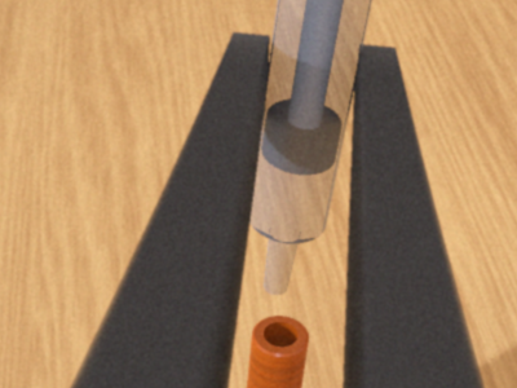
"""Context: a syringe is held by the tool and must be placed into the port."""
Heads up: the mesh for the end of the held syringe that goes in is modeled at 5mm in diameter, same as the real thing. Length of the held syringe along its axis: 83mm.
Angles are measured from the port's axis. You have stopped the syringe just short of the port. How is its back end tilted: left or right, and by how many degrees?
Right, 2°

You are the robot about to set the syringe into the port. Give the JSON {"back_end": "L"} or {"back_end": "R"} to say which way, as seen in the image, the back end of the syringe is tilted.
{"back_end": "R"}

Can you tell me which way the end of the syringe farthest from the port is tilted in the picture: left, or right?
Right

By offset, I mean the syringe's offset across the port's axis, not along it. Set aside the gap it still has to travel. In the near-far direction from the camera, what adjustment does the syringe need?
Move it nearer the camera.

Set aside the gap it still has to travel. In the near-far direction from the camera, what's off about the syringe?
It's too far from the camera.

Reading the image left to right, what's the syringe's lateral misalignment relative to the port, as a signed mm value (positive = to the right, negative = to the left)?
-1.9 mm
